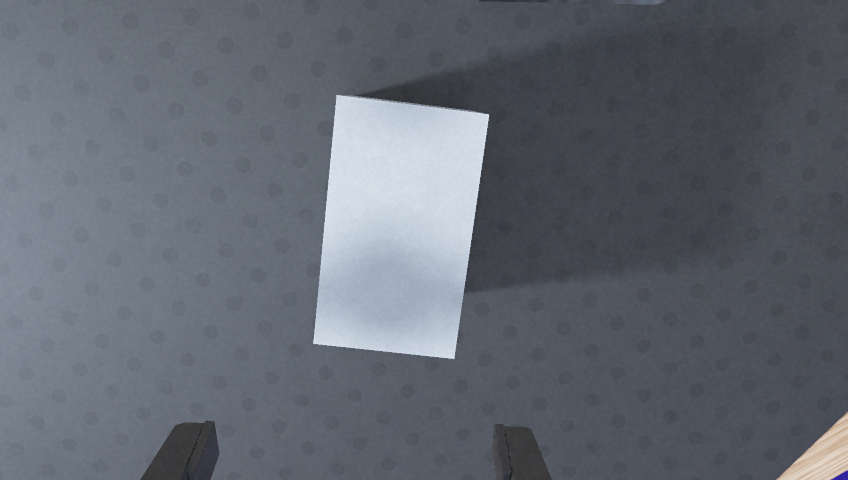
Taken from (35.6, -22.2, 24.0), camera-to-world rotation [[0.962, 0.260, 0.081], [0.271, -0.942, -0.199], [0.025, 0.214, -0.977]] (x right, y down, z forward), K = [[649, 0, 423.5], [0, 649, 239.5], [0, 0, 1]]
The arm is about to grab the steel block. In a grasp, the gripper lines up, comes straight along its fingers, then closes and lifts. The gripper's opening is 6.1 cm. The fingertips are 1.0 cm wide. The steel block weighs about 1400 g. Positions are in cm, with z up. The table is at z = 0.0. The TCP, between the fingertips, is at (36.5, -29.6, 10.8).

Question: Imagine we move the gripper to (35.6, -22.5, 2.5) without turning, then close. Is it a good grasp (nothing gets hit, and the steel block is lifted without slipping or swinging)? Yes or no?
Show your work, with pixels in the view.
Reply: Open fingertips: (309, 106) and (497, 110)
Their height above the table: 2.5 cm
Way in: clear.
The fingers overlap it by 3.9 cm from their tips.
Width at the pads: 4.1 cm
Once gripped, the pads press on it head-on.
Weight: about 1400 g
Center of mass: (399, 214)
That's more twist than the pads can resist.
Answer: No
